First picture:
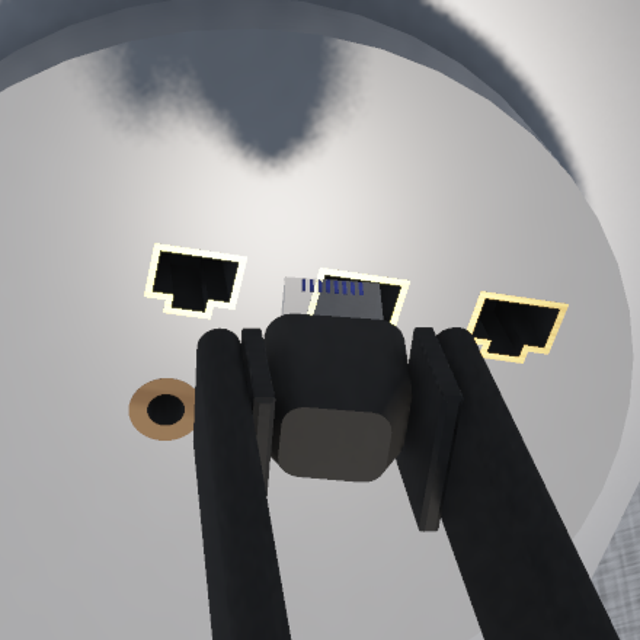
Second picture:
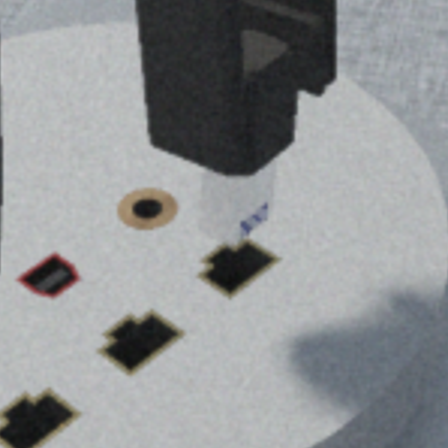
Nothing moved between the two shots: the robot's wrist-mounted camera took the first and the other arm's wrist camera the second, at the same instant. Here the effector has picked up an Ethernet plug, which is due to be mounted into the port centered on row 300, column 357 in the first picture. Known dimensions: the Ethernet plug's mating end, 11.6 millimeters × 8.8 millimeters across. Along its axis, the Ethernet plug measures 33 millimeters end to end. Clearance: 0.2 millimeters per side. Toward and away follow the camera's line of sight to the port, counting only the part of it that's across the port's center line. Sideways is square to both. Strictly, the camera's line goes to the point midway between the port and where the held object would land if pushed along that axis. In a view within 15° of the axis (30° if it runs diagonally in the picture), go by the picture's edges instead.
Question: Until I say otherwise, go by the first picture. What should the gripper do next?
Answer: Tilt the Ethernet plug's tail end 7 degrees right and 4 degrees to the far side, pivoting on its tip. Twist it 9 degrees clockwise, as seen from its tail end. Shift the Ethernet plug 4 mm right and 17 mm to the far side. Then slide it straight in.
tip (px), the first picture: (328, 302)
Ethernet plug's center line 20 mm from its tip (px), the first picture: (331, 383)
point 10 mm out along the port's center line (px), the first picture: (369, 332)
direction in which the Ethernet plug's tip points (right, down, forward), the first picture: [0.13, -0.53, 0.84]
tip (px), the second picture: (235, 224)
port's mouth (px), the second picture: (141, 342)
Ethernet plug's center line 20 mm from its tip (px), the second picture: (243, 120)
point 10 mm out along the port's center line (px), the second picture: (137, 302)
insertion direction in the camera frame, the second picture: [0.10, 0.77, 0.63]
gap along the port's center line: 27 mm
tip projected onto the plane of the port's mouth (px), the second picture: (240, 340)
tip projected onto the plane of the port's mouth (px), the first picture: (299, 213)

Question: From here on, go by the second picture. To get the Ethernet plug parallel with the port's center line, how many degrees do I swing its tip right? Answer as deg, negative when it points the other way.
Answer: 6
